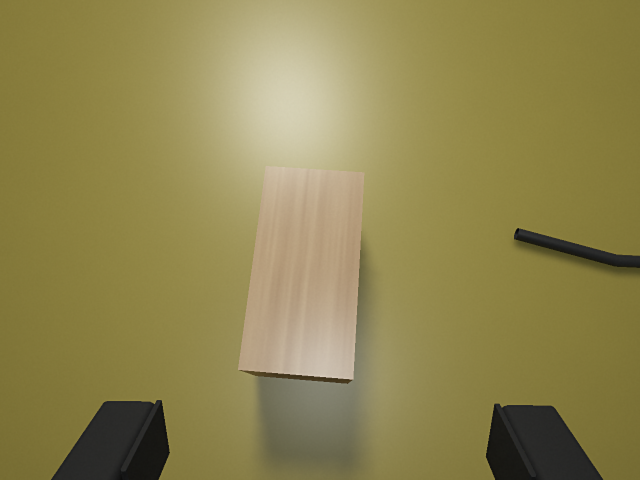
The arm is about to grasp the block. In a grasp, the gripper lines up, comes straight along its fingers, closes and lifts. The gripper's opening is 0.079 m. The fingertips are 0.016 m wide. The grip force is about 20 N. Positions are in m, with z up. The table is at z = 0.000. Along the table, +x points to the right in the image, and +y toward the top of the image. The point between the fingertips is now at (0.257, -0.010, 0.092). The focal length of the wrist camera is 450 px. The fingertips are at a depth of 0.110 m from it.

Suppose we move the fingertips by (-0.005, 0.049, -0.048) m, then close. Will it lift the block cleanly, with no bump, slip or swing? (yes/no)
yes

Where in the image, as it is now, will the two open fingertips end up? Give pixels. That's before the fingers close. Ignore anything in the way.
(210, 281) and (416, 282)

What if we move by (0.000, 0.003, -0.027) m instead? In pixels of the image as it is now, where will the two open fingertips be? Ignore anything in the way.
(197, 409) and (457, 412)

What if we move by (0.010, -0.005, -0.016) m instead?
(219, 443) and (509, 446)

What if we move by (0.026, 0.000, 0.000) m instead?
(273, 426) and (598, 430)

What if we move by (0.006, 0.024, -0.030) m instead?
(223, 340) and (466, 342)
